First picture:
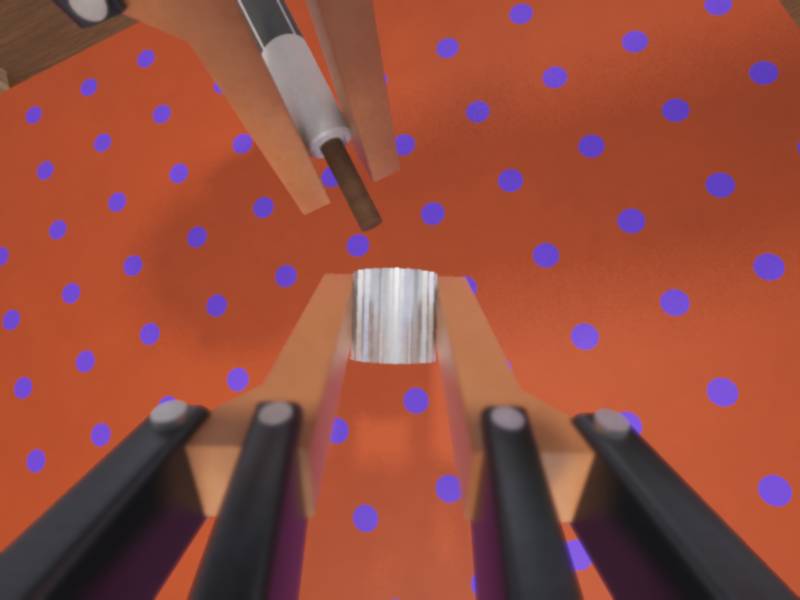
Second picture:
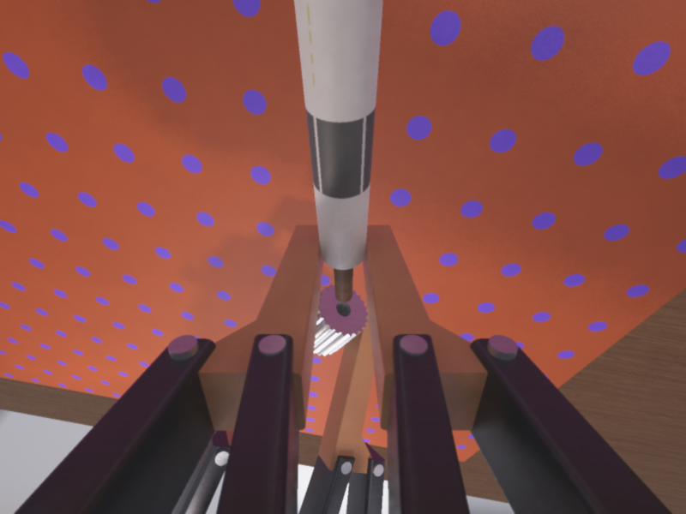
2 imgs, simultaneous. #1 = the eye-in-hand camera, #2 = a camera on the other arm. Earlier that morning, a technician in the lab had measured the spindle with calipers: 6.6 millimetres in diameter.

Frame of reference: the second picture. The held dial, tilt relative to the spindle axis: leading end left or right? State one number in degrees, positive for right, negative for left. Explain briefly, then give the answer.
Leading end at [343, 308]
20 mm back along its center line: [323, 327]
If it were straight, that would be at [344, 329]
The difference has a component of 20.7 px left
At about 2.18 px/mm, that's 20.7 / 2.18 = 9.5 mm
Its back end leans asin(9.5 / 20) = 28° that way, so its leading end points right
Answer: 28
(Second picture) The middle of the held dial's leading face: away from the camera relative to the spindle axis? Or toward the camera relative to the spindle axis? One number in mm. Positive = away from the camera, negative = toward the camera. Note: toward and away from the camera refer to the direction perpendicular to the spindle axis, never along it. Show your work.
The second picture: leading end at [343, 308], spindle at [343, 294]
The first picture: leading end at [395, 274], spindle at [372, 225]
Let g be the gap along the axis, d the offset away from the second picture's camera, and s the offset to the right in the second picture
s ≈ -0.2 mm
In the second picture it looks 5.9 mm out along the axis: 0.51 g - 0.86 d = 5.9
In the first picture it looks 14.9 mm out along the axis: 0.97 g + 0.23 d + 0.02 s = 14.9
Solving: g = 14.9 mm, d = 2.0 mm
Answer: 2.0
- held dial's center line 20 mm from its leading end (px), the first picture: [393, 345]
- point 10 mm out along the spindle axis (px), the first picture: [388, 257]
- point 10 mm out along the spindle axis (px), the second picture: [344, 307]
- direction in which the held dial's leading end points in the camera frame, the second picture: [0.46, -0.53, -0.71]
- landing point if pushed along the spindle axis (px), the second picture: [343, 290]
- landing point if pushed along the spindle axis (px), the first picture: [371, 227]
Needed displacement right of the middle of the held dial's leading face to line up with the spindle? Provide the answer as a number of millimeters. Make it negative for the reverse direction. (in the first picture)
0.4
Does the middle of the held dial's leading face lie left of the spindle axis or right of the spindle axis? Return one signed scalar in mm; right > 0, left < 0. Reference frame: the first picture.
-0.4
